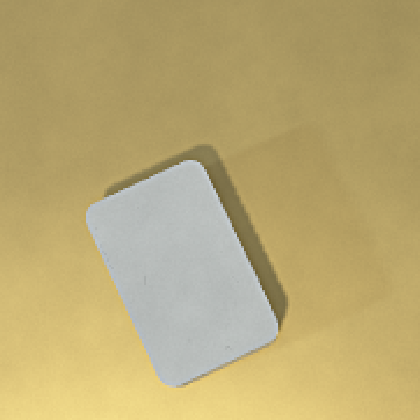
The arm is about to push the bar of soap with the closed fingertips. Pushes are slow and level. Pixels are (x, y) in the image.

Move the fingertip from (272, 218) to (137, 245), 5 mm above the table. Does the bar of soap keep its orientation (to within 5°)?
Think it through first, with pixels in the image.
In the image, it goes mostly left.
The center of mass is at (183, 275).
The push's line passes above the center of mass.
Pushing left, above the center of mass, turns it counterclockwise.
Answer: No
